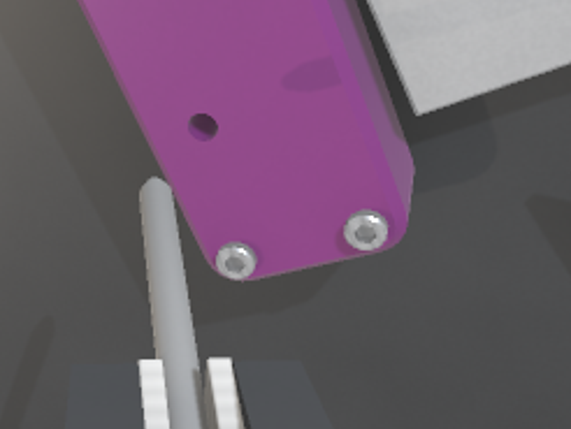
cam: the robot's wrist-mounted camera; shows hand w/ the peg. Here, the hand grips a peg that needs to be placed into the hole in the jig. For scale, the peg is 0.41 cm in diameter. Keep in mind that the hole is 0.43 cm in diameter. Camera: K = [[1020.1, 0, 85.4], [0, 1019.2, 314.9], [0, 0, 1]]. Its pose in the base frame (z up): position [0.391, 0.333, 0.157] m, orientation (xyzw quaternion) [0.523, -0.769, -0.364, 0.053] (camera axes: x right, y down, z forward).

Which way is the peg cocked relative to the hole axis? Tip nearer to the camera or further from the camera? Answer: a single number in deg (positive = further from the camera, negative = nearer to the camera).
9.2
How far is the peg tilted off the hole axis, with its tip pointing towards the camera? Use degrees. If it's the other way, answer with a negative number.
-9.2
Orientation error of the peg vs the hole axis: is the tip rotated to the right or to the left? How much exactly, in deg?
Left, 15.9°
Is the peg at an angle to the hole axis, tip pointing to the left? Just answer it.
Yes
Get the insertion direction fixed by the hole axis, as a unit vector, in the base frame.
[0.00, 0.00, -1.00]
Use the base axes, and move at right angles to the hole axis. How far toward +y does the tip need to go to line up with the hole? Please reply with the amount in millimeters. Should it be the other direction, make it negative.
-1.4
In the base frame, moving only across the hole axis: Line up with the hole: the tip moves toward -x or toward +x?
-x
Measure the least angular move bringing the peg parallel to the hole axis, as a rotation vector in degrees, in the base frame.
[-18, 5, 0]
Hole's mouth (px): [202, 127]
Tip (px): [154, 184]
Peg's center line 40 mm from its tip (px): [181, 393]
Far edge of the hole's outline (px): [196, 139]
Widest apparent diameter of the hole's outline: 31 px
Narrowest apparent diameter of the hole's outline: 27 px
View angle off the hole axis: 31.0°
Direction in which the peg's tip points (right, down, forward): [-0.01, -0.60, 0.80]
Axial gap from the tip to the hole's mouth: 18.2 mm
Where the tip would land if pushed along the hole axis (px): [187, 116]
